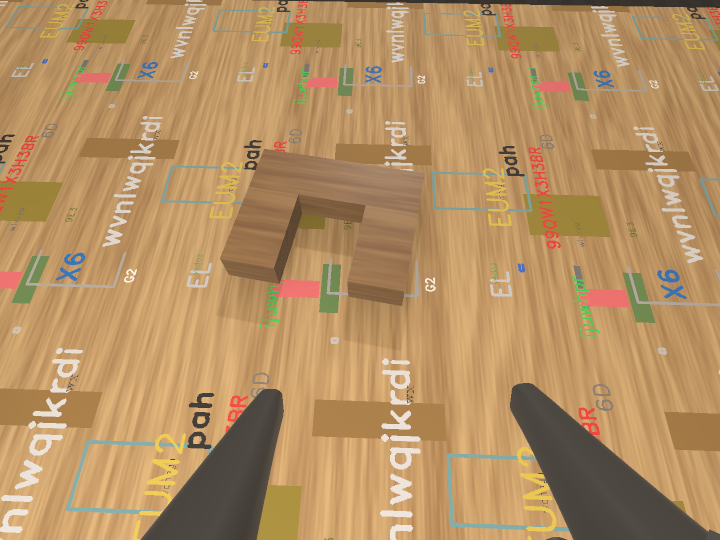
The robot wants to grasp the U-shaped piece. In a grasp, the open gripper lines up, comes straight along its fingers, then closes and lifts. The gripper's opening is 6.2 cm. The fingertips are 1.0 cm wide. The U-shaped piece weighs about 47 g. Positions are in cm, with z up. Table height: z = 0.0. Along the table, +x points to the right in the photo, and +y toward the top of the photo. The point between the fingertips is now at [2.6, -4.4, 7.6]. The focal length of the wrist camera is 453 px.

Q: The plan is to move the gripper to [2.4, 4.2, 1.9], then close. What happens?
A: It slips out as the fingers close.
